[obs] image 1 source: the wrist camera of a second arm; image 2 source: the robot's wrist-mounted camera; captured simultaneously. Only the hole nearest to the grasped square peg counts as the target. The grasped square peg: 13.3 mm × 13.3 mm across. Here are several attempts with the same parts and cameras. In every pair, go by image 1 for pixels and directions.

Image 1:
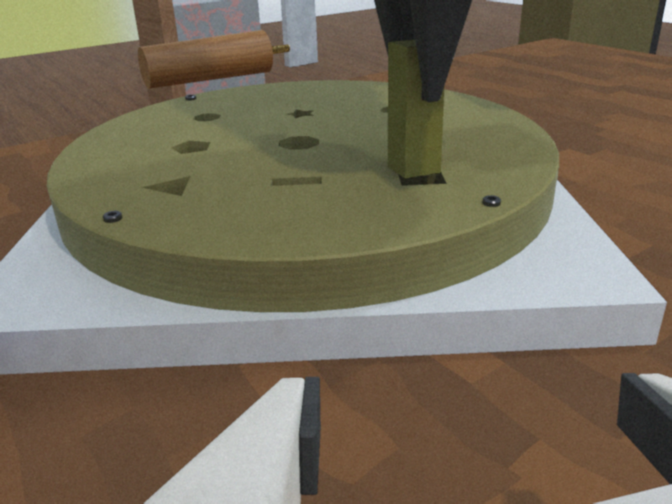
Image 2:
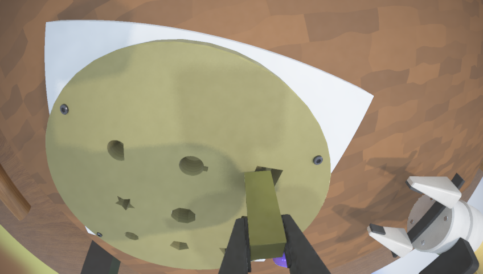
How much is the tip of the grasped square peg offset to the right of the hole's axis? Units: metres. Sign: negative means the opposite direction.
-0.0024
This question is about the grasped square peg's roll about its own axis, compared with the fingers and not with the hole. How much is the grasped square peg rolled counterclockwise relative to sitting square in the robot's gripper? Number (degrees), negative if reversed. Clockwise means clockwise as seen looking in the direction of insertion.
0
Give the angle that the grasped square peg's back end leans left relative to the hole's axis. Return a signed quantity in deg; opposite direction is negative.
0
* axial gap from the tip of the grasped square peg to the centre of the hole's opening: 0.0006 m

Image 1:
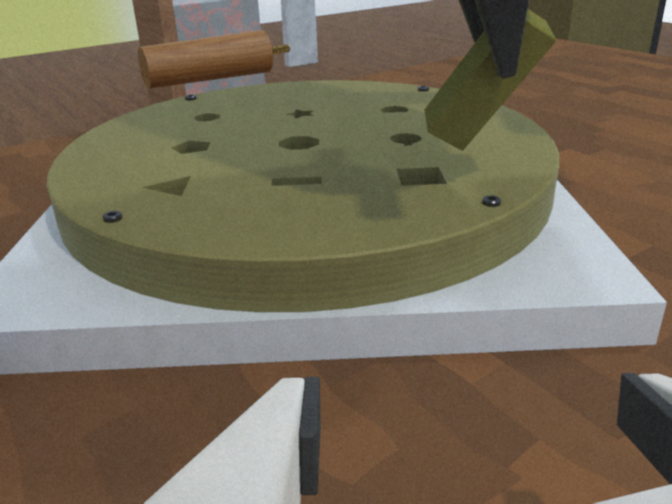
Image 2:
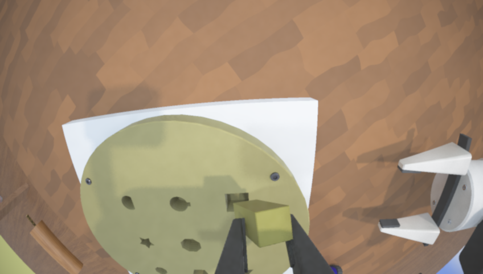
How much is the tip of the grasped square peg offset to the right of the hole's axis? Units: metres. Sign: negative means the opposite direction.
0.0064
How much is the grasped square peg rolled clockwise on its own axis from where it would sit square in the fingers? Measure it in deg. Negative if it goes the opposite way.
-4
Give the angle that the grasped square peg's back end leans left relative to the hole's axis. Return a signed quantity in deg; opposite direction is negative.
-33
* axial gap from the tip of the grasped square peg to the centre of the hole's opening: 0.0172 m

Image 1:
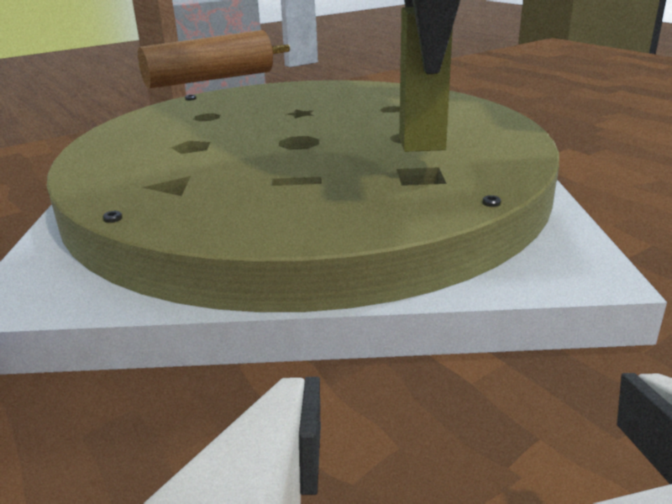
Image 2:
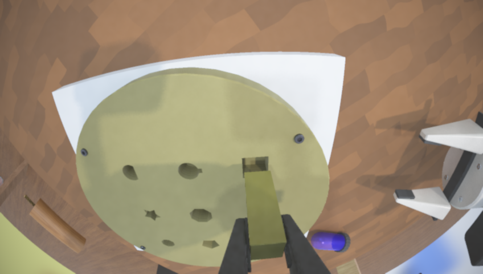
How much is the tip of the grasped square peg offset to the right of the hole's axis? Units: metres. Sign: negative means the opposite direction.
0.0000
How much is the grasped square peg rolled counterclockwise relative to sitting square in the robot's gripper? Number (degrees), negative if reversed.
0
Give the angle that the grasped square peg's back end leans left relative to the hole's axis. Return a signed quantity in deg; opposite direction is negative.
0
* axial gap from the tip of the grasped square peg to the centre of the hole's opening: 0.0111 m

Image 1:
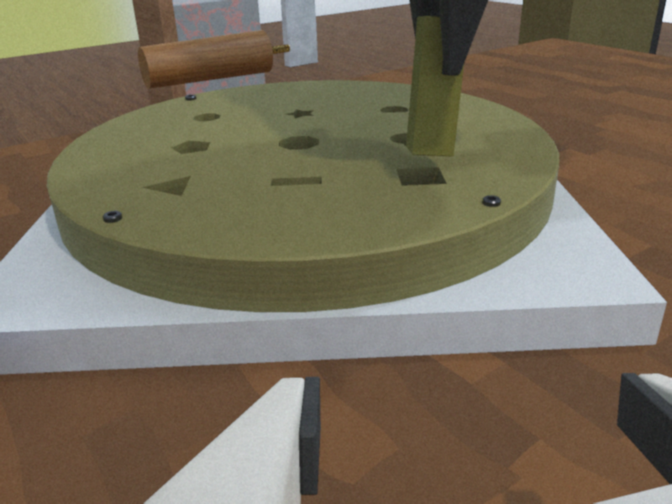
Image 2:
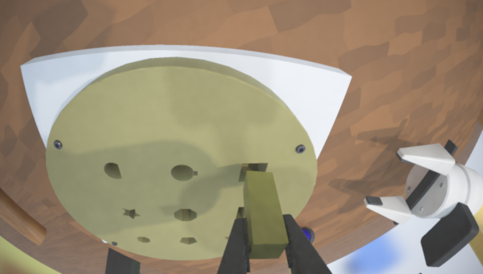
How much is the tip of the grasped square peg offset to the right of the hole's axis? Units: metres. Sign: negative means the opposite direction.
0.0024
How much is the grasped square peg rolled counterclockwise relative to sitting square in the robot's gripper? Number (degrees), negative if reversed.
-11
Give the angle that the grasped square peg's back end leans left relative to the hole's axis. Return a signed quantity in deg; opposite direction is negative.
-3
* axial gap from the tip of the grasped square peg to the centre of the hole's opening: 0.0084 m

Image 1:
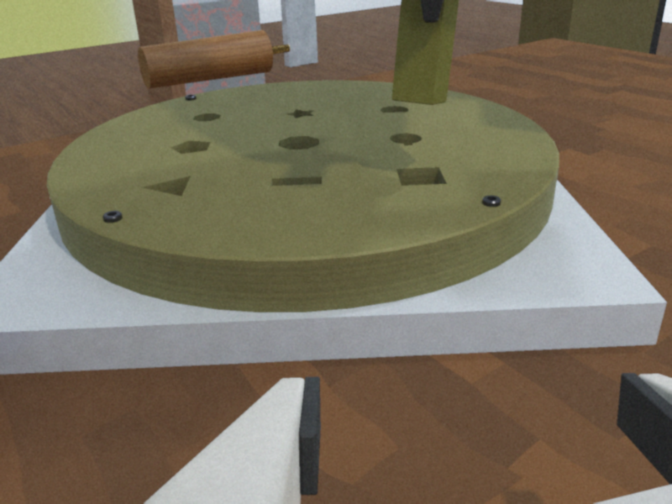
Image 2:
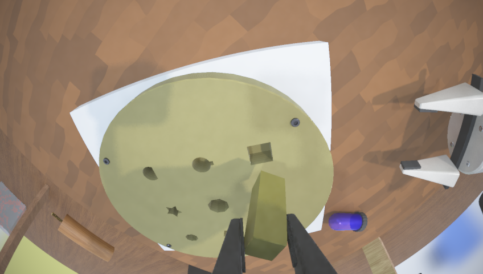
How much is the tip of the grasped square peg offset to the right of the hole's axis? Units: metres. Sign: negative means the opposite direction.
-0.0013
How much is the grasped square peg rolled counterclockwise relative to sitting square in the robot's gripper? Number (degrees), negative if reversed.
-22
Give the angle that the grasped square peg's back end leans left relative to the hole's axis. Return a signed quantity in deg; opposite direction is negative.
-4
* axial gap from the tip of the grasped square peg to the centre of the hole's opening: 0.0257 m
